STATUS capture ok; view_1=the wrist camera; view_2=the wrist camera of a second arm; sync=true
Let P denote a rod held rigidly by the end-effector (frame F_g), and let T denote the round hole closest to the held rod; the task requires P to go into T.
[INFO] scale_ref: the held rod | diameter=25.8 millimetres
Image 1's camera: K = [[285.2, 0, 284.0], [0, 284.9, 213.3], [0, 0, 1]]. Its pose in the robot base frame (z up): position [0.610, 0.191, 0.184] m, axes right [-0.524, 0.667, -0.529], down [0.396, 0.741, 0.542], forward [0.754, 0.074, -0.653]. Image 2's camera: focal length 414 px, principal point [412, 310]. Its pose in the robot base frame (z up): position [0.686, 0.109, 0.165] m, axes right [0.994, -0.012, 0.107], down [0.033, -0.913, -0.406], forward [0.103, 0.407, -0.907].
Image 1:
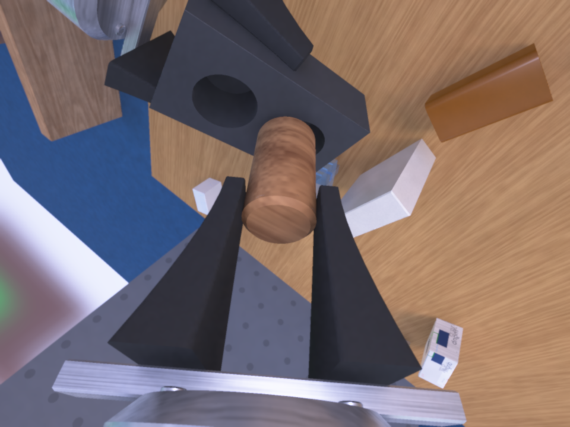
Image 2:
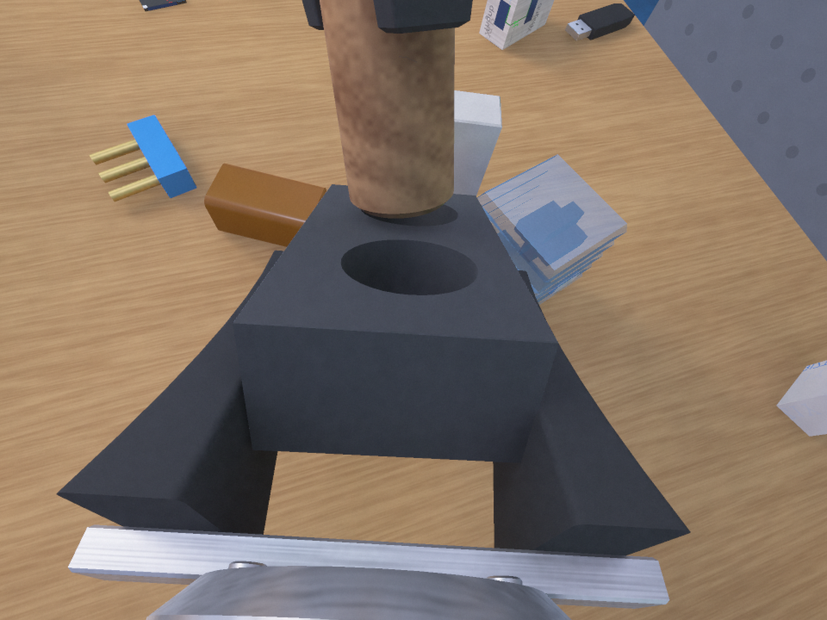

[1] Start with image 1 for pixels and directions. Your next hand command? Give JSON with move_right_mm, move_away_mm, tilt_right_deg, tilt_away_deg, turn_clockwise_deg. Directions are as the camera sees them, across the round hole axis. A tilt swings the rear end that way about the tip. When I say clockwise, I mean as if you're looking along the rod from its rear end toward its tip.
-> {"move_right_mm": 4.7, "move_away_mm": 6.1, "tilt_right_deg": 2, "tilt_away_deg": 11, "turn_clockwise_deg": 0}

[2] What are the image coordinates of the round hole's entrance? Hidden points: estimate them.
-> [296, 142]

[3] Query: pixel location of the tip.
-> [286, 139]

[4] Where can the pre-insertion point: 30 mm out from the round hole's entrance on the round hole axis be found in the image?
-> [295, 195]

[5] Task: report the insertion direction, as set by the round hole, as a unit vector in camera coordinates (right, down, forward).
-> [0.03, -0.88, 0.48]

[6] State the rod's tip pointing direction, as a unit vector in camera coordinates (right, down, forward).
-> [0.06, -0.77, 0.64]

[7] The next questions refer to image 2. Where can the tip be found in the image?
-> [402, 199]

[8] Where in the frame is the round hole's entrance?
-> [409, 210]

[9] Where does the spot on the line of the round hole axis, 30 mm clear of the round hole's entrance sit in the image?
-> [419, 85]

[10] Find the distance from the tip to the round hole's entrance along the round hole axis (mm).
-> 5

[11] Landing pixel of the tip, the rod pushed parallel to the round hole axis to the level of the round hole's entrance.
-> [401, 217]

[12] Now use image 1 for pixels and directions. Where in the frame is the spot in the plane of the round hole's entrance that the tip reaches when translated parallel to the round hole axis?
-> [286, 132]

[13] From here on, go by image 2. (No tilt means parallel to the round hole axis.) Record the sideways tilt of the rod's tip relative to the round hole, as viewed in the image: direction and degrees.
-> Right, 8°

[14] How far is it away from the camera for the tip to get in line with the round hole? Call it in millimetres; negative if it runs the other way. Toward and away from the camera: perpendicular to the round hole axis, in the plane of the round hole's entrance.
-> +7
